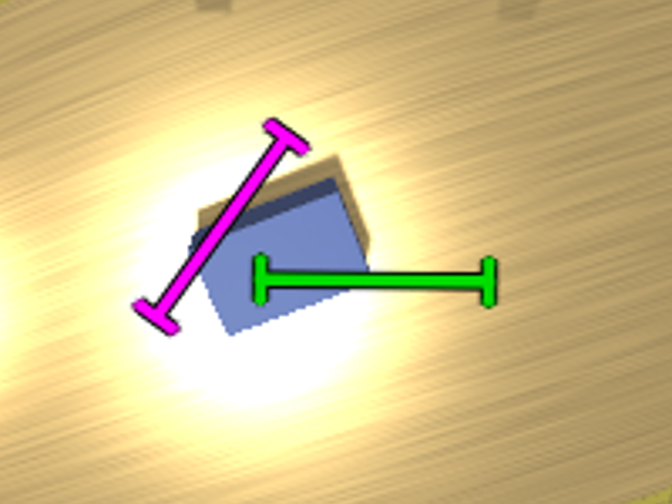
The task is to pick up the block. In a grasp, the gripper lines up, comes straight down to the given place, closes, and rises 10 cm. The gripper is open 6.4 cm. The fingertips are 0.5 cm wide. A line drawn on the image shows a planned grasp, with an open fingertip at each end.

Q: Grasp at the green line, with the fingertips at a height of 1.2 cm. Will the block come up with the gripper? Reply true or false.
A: false
